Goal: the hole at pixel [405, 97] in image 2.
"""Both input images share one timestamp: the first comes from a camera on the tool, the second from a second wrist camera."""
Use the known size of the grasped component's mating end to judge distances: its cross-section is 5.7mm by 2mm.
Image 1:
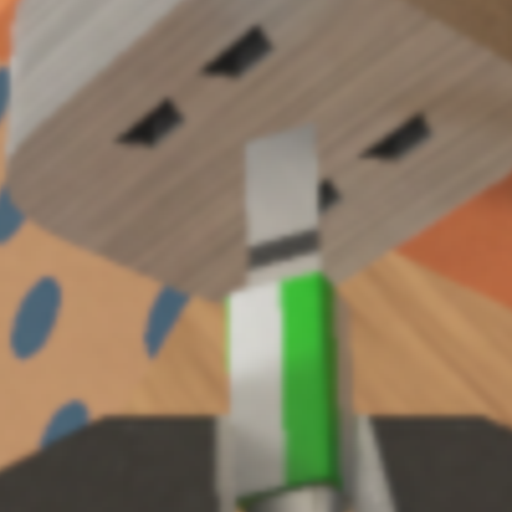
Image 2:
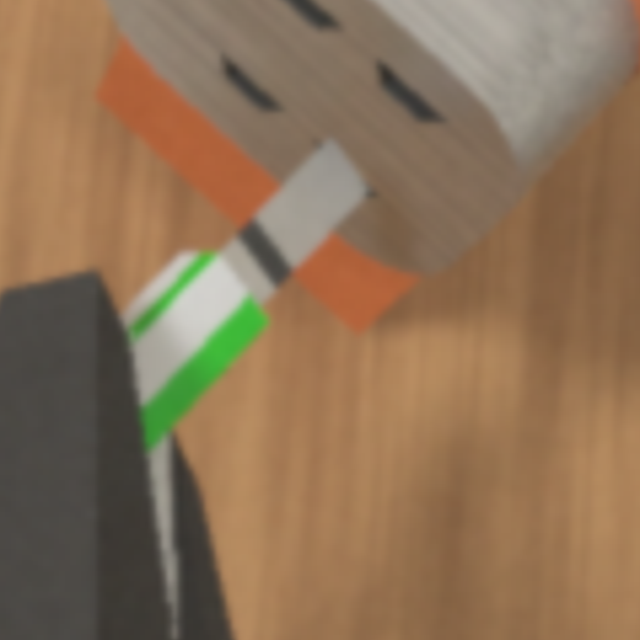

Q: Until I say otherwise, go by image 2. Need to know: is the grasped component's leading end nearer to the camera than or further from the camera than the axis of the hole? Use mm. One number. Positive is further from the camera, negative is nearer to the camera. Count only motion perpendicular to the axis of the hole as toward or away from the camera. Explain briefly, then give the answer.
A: Image 2: tip at (343,163), hole at (405,97)
Image 1: tip at (285,139), hole at (242,56)
Let g be the gap along the axis, d the offset away from image 2's camera, and s the offset to the right in image 2
s ≈ 0.0 mm
In image 2 it looks 7.2 mm out along the axis: 0.87 g + 0.5 d = 7.2
In image 1 it looks 3.3 mm across the axis (right is positive): 0.75 d + 0.67 s = 3.3
Solving: g = 5.7 mm, d = 4.4 mm
=> 4.4
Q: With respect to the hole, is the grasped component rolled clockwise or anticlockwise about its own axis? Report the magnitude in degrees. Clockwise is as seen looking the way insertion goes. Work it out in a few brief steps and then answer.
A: Across its tip, its midline runs from (324,137) to (361,189)
Matched to the hole, that would run from (318,140) to (368,186)
So it's rolled about 26° clockwise
=> clockwise, 26°
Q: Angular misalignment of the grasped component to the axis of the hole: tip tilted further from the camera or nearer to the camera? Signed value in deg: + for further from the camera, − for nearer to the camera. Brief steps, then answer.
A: Tip at (343,163)
20 mm back along its center line: (183,331)
If it were straight, that would be at (183,331)
The difference has a component of 0.0 px nearer to the camera
At about 4.71 px/mm, that's 0.0 / 4.71 = 0.0 mm
Its back end leans asin(0.0 / 20) = 0° that way
=> 0
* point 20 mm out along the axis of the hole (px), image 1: (244,273)
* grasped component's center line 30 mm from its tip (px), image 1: (294,484)
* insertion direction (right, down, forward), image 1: [0.00, -0.87, 0.49]
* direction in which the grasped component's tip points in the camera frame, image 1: [0.00, -0.87, 0.49]
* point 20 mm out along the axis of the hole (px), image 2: (246,265)
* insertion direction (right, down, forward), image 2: [0.65, -0.70, 0.29]
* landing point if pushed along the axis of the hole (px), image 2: (386,117)
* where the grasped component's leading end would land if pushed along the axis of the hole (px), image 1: (284,80)
